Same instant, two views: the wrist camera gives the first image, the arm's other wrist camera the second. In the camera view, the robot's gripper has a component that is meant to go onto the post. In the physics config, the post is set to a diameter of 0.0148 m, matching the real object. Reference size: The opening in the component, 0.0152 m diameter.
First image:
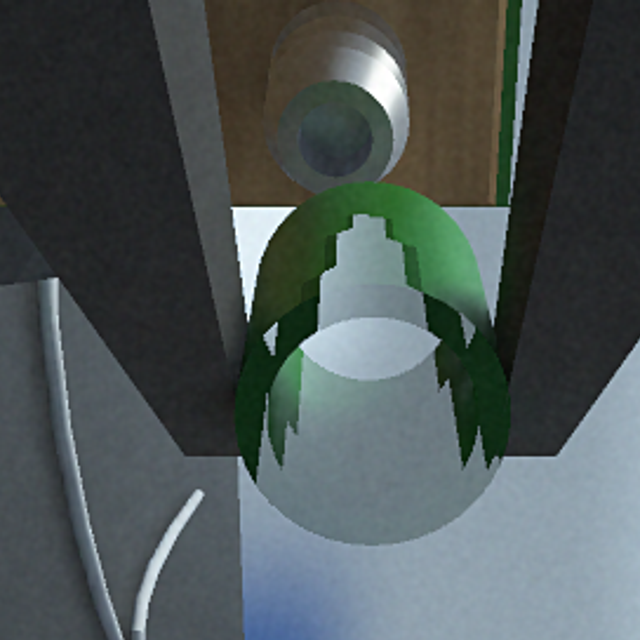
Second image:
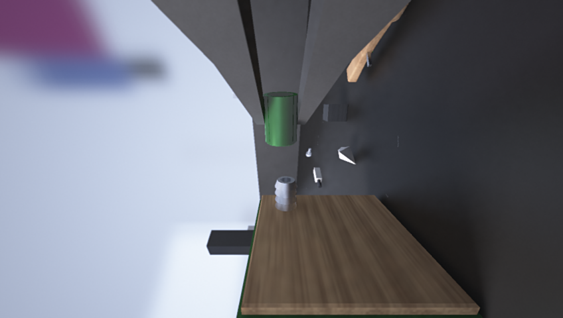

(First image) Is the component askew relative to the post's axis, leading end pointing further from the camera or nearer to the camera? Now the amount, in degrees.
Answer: Further, 9°
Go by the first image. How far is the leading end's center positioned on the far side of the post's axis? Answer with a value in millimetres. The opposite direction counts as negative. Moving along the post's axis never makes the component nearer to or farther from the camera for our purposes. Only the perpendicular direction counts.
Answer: +4.0
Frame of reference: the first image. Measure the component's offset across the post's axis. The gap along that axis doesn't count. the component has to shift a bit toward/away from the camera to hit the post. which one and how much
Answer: toward, 4.0 mm
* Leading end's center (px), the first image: (368, 297)
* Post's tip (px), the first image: (335, 140)
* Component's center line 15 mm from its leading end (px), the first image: (370, 356)
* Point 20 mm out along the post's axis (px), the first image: (331, 225)
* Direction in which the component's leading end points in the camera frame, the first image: [-0.01, -0.54, 0.84]
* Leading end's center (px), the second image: (281, 140)
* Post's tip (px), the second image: (286, 179)
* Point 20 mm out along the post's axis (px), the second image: (286, 150)
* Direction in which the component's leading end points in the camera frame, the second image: [0.01, 0.90, 0.44]
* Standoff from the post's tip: 25.5 mm
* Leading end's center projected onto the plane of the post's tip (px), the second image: (281, 177)
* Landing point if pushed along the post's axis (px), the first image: (368, 181)
